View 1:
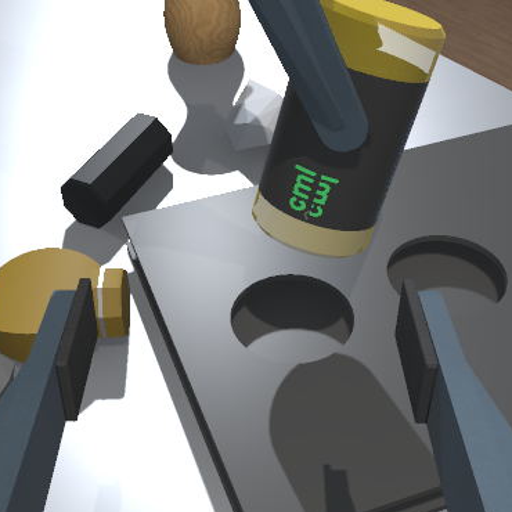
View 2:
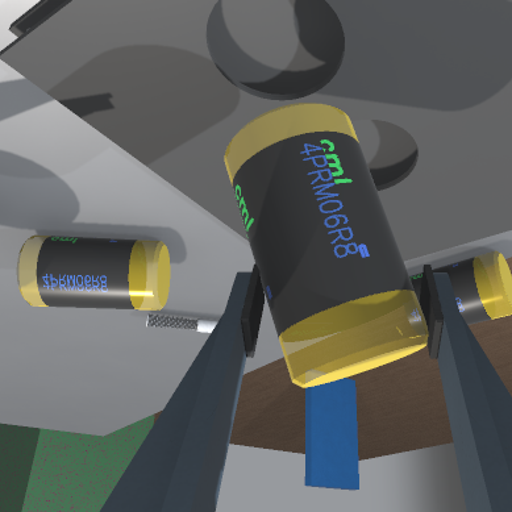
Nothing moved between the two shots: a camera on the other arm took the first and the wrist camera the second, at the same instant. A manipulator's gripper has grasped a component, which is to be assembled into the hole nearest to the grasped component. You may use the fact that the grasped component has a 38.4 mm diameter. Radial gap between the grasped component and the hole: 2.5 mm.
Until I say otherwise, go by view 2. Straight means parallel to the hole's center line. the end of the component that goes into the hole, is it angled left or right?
left
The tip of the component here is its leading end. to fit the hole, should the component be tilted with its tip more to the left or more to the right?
right
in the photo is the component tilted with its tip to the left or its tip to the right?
left
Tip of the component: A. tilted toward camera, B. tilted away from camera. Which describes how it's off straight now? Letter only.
A
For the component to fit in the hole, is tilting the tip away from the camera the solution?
Yes
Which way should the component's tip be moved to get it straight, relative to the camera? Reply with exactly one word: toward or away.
away
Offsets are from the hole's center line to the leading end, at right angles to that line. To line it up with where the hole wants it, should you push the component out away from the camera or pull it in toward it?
Pull in
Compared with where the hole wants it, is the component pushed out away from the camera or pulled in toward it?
Pushed out
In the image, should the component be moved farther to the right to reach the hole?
No
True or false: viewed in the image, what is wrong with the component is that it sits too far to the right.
True
